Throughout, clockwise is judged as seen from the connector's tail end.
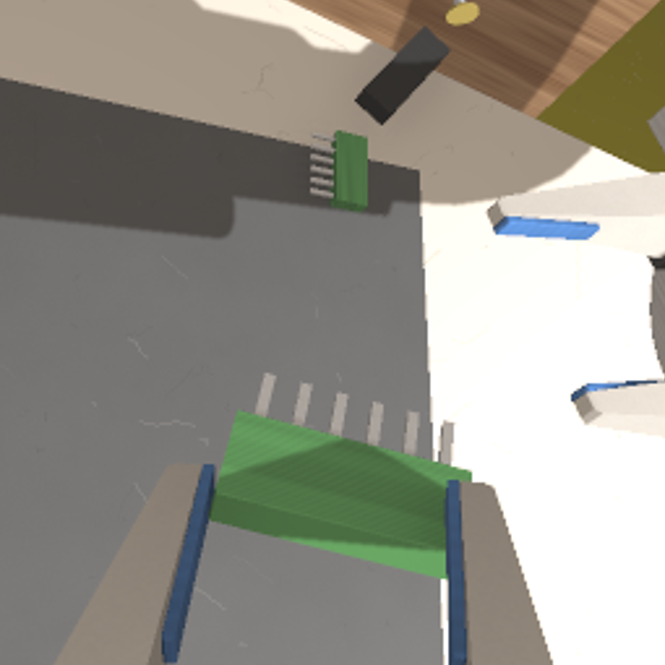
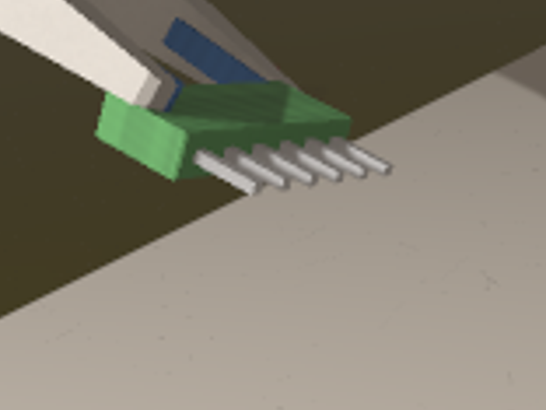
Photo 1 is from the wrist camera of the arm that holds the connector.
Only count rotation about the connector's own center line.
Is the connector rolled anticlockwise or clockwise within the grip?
Clockwise
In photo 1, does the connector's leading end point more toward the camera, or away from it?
Away
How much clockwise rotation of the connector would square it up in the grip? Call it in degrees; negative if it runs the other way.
-12
